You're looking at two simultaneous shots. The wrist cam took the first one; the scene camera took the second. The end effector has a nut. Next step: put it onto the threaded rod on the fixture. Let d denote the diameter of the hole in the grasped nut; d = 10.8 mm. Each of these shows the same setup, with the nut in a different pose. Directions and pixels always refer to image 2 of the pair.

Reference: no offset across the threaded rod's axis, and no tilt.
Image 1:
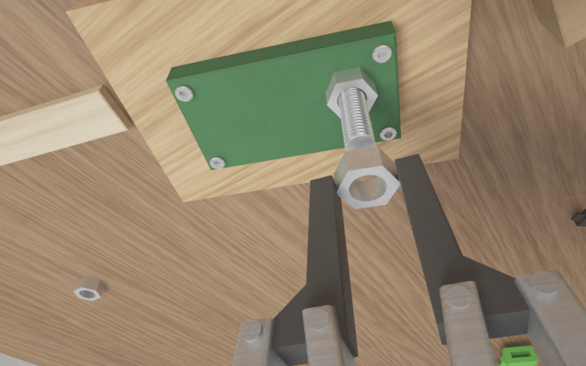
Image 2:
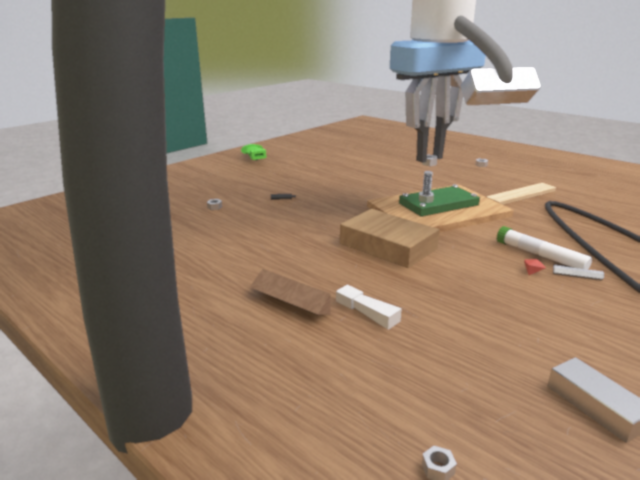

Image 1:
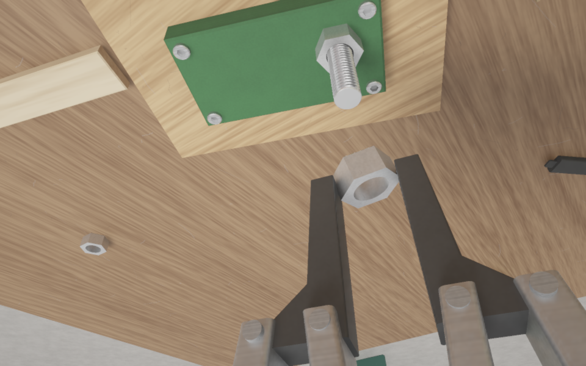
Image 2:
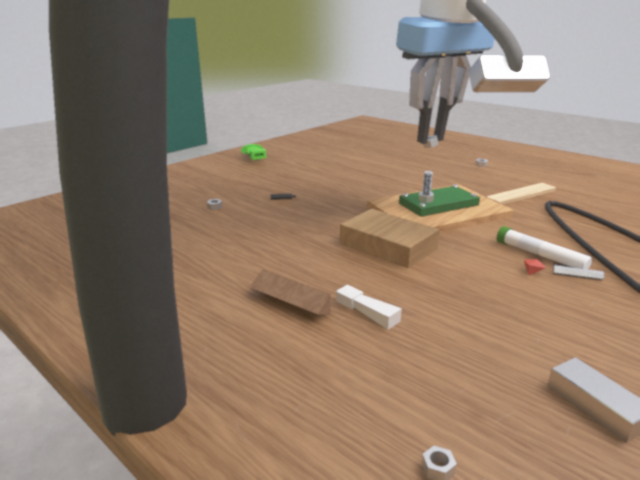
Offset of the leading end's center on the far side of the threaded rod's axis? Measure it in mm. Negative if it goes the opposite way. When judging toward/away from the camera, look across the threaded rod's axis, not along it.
0
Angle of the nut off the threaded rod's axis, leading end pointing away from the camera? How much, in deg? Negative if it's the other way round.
+3.5
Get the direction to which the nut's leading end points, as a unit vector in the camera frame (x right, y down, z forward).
[0.26, 0.87, 0.42]

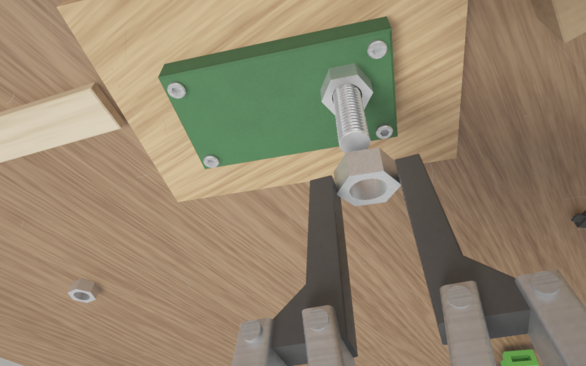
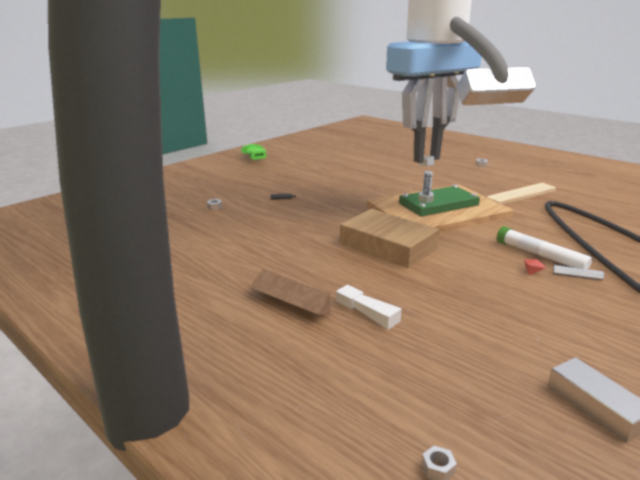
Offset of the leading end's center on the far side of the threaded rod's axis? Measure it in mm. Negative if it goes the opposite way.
+1
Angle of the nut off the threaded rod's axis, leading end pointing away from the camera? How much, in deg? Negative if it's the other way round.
-8.9
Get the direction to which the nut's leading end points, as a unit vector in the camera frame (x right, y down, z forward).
[0.08, 0.96, 0.26]

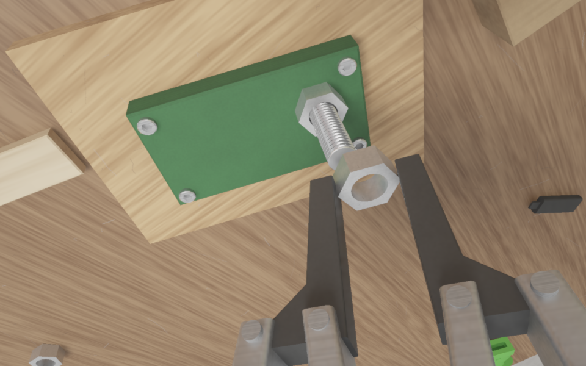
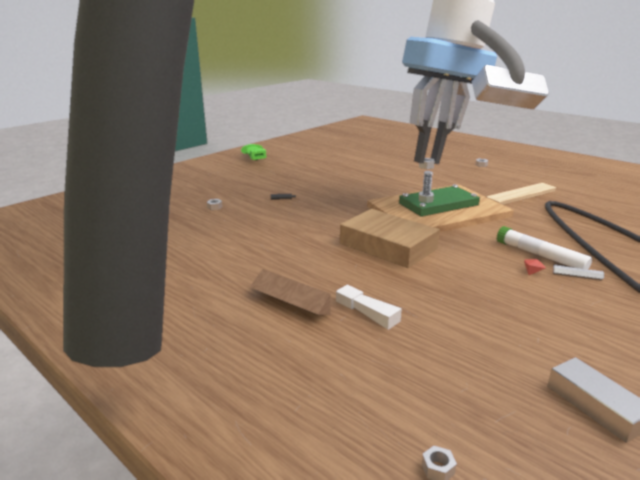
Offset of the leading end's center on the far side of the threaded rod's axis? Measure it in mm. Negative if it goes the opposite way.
-2
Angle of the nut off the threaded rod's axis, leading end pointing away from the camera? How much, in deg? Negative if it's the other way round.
-2.0
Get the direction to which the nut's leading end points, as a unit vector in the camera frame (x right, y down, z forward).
[-0.01, 0.92, 0.40]

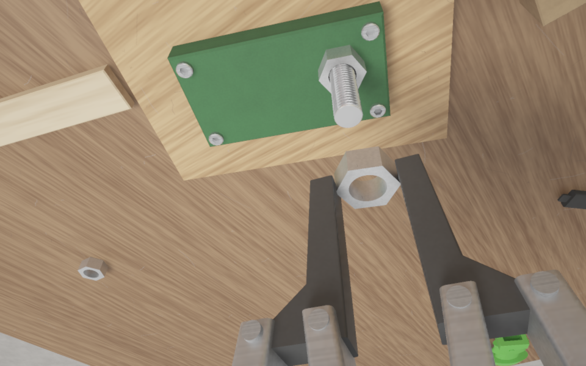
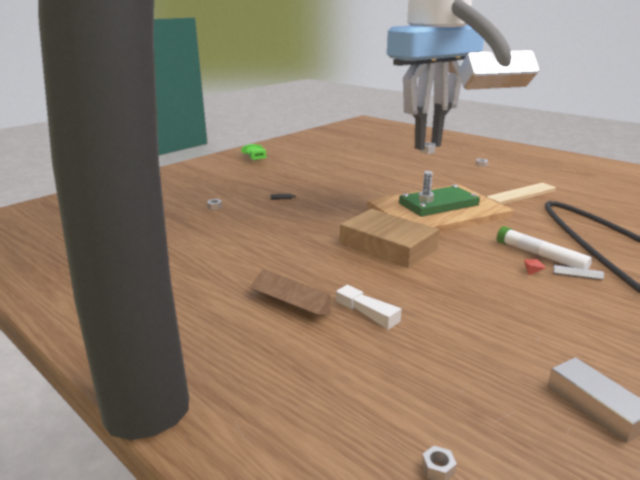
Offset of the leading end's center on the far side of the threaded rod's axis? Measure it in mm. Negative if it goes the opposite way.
0
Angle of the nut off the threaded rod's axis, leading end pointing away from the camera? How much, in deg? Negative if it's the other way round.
-0.6
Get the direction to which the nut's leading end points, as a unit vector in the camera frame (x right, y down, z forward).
[-0.01, 0.91, 0.42]

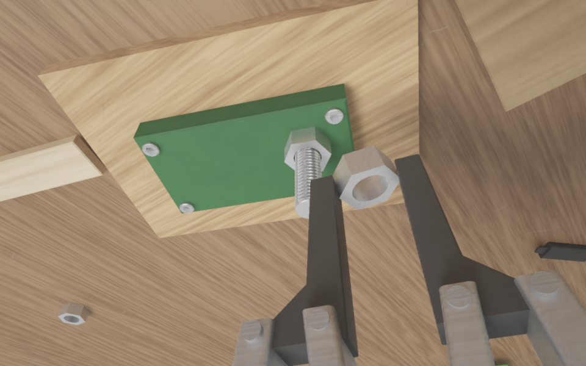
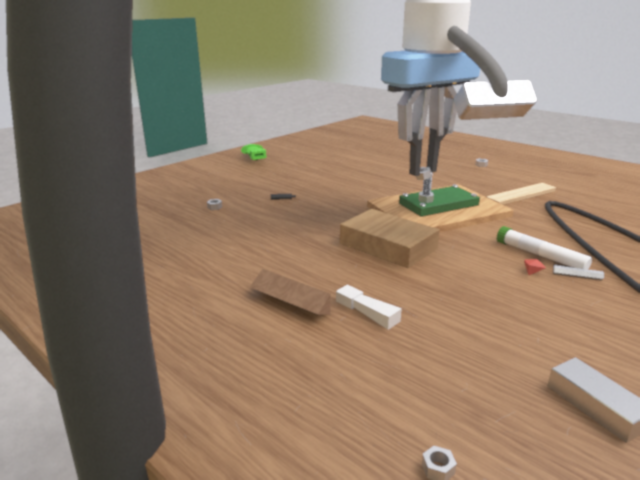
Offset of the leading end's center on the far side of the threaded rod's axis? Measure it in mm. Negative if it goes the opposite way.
-25
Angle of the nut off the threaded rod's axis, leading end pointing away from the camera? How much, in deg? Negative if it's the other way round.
+3.4
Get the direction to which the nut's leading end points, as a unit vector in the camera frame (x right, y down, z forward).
[0.22, 0.88, 0.43]
